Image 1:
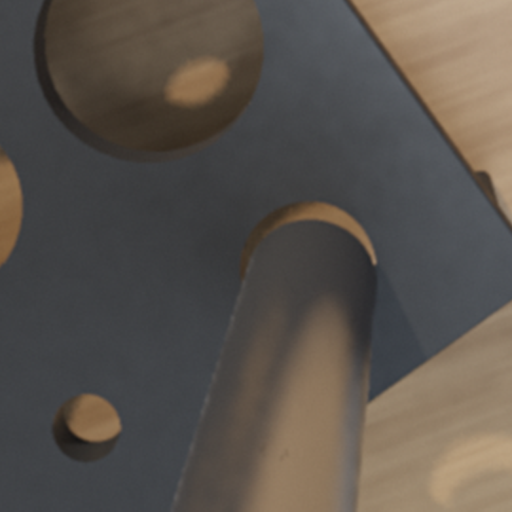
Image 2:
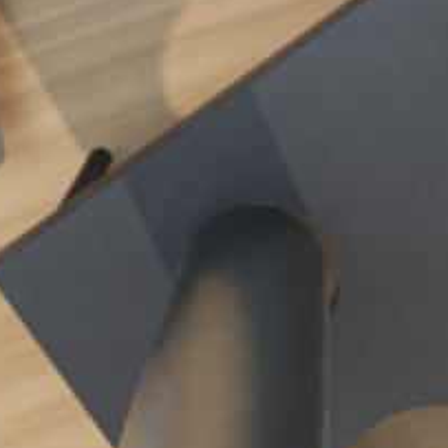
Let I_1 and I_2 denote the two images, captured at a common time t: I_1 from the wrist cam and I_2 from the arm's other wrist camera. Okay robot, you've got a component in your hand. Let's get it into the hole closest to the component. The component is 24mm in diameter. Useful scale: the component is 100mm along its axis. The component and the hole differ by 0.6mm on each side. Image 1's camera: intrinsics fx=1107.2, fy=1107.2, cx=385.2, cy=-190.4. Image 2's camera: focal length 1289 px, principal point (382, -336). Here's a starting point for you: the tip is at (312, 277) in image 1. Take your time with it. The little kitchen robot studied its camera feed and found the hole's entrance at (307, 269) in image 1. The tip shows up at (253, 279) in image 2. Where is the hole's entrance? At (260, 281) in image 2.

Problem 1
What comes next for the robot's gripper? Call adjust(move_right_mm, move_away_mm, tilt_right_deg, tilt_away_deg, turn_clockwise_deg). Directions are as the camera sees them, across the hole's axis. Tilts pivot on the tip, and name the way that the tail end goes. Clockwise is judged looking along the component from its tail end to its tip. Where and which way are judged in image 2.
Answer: adjust(1.2, 0.7, -1, 6, 0)
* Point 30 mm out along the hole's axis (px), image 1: (294, 347)
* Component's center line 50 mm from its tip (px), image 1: (274, 466)
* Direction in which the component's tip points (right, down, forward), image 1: [0.04, -0.11, 0.99]
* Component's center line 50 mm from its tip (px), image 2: (228, 433)
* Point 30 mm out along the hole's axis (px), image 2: (239, 387)
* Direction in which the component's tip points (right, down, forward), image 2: [-0.04, 0.11, 0.99]
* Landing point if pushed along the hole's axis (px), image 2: (253, 275)
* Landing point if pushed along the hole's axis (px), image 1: (313, 274)
